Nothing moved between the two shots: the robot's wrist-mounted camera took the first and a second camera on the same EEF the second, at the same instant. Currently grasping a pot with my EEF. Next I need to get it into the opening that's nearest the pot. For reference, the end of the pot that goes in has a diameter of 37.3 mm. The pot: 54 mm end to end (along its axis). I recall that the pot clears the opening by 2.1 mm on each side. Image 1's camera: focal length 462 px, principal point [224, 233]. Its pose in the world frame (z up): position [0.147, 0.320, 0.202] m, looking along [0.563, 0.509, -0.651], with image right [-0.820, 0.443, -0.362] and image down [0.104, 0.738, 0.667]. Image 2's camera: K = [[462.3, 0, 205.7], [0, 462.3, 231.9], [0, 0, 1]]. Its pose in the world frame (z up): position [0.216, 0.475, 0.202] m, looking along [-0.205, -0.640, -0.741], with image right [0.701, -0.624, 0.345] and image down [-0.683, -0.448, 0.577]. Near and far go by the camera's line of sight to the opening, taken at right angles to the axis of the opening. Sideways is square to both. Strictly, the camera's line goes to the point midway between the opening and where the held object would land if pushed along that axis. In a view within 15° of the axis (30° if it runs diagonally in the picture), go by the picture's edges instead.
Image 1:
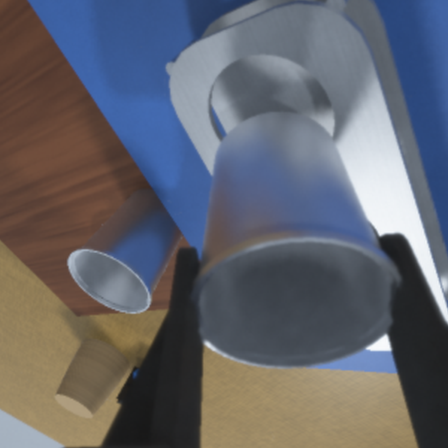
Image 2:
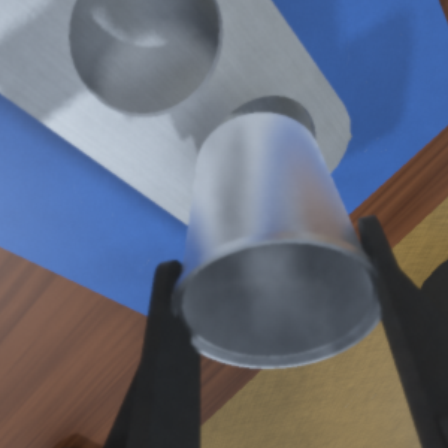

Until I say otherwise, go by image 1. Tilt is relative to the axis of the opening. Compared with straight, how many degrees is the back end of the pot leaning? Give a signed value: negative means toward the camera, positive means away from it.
-9°
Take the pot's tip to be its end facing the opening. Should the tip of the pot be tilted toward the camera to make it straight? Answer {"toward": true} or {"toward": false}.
{"toward": true}
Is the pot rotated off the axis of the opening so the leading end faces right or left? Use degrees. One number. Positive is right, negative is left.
-19
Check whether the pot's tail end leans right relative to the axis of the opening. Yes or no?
Yes
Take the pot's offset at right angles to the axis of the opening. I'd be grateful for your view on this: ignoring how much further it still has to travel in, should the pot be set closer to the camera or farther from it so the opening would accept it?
closer
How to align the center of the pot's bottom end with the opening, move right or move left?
Left
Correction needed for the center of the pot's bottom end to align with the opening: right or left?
Left
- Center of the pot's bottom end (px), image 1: [275, 167]
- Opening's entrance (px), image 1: [268, 119]
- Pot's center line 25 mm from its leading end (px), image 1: [282, 223]
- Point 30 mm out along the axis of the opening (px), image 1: [235, 174]
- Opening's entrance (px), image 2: [261, 155]
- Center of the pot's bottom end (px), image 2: [257, 167]
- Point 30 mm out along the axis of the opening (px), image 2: [306, 202]
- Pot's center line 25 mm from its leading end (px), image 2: [265, 223]
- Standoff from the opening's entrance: 14.3 mm
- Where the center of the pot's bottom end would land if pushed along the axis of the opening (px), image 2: [239, 146]
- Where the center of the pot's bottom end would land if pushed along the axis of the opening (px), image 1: [288, 141]
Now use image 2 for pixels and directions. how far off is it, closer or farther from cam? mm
closer, 9.1 mm
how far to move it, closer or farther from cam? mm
farther, 9.1 mm
